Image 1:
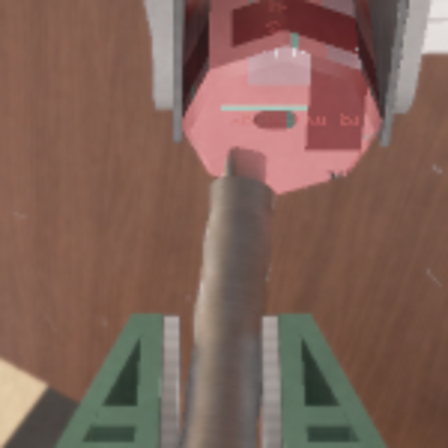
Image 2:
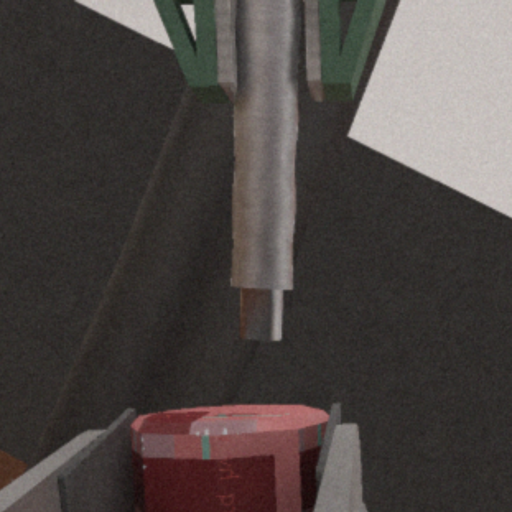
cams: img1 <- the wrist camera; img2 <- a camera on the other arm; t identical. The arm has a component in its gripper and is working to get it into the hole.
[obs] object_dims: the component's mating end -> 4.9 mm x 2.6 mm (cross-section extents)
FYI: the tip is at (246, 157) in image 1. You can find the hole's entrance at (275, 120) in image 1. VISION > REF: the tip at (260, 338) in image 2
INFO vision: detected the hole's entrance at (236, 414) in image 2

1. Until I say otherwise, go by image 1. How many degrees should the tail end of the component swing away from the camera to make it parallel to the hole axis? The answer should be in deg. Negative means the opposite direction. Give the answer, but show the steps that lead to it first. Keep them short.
If it were straight, the component would be seen about 46° from end-on
It's seen about 40° from end-on
Its tail end leans 46 - 40 = 6° toward the camera, so its tip points away from the camera
=> +6
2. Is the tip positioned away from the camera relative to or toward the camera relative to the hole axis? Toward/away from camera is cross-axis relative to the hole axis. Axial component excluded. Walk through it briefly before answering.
Image 1: tip at (246, 157), hole at (275, 120)
Image 2: tip at (260, 338), hole at (236, 414)
Let g be the gap along the axis, d the offset away from image 1's camera, and s the offset to the right in image 1
s ≈ -3.5 mm
In image 1 it looks 4.0 mm out along the axis: 0.69 g + 0.72 d + 0.01 s = 4.0
In image 2 it looks 8.6 mm out along the axis: 1.0 g + 0.1 d + 0.01 s = 8.6
Solving: g = 8.9 mm, d = -3.0 mm
=> Toward
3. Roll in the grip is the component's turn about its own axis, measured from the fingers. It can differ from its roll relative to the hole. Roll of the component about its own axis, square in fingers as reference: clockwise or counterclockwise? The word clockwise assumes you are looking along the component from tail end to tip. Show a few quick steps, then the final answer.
Across its tip, its midline runs from (225, 153) to (267, 161)
Square in the fingers, that would run from (225, 156) to (267, 158)
So it's rolled about 11° clockwise
=> Clockwise
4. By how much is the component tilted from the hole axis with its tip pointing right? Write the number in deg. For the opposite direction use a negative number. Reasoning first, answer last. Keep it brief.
Tip at (246, 157)
30 mm back along its center line: (226, 360)
If it were straight, that would be at (250, 378)
The difference has a component of 22.9 px left
At about 10.36 px/mm, that's 22.9 / 10.36 = 2.2 mm
Its tail end leans asin(2.2 / 30) = 4° that way, so its tip points right
=> +4
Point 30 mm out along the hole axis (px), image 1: (283, 322)
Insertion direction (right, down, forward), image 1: [0.00, -0.77, 0.63]
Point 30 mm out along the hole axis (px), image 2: (224, 156)
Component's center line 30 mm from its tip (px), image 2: (267, 63)
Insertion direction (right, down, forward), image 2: [0.03, 0.99, 0.10]
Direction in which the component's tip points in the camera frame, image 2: [-0.05, 0.98, 0.19]
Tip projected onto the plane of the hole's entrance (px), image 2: (263, 416)
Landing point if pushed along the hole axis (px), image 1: (245, 102)
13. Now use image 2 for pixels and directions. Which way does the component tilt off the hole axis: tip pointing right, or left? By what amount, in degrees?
Left, 4 degrees
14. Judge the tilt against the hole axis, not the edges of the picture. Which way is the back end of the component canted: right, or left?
It's canted right.
